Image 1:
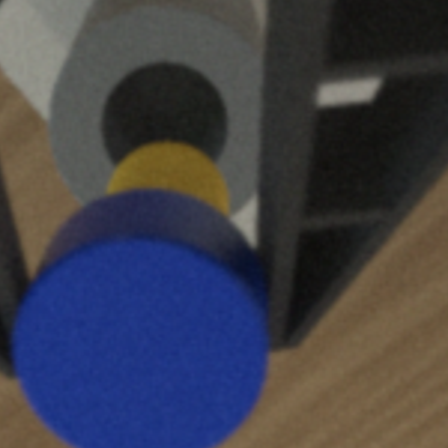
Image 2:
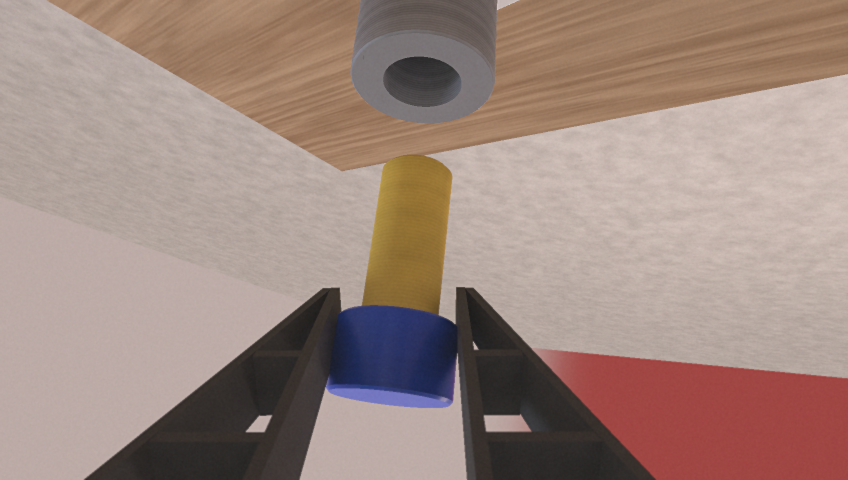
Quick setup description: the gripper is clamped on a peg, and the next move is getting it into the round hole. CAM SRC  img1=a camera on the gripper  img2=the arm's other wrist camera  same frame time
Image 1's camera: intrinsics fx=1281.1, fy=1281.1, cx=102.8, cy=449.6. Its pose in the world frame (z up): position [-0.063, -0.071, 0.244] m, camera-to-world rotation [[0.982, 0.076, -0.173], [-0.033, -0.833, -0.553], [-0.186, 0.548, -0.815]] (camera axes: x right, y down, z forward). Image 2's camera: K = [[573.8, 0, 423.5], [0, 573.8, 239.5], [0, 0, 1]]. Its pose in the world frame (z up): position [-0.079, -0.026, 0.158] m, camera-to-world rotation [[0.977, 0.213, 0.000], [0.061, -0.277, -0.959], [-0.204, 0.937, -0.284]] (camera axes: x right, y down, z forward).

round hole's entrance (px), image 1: [164, 127]
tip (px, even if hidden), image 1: [167, 200]
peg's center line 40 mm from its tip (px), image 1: [141, 349]
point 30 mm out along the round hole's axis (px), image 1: [158, 201]
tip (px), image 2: [417, 170]
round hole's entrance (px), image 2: [422, 83]
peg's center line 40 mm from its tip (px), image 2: [390, 387]
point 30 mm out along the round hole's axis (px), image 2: [409, 226]
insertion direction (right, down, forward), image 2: [0.07, -0.92, 0.38]
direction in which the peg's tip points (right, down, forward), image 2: [0.11, -0.92, 0.37]
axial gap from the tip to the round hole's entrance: 17 mm
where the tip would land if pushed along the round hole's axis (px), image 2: [424, 95]
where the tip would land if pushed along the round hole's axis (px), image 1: [169, 159]
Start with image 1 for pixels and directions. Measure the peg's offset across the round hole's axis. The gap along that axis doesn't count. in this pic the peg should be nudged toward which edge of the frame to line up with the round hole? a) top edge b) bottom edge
a
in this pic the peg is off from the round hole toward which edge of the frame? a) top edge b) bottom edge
b
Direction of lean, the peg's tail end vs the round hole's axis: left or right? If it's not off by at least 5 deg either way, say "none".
none
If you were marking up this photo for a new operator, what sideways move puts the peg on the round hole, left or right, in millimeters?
Left, 1 mm
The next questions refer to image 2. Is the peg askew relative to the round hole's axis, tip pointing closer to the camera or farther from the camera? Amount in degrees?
0 deg
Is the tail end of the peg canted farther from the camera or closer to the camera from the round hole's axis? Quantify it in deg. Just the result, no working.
0 deg
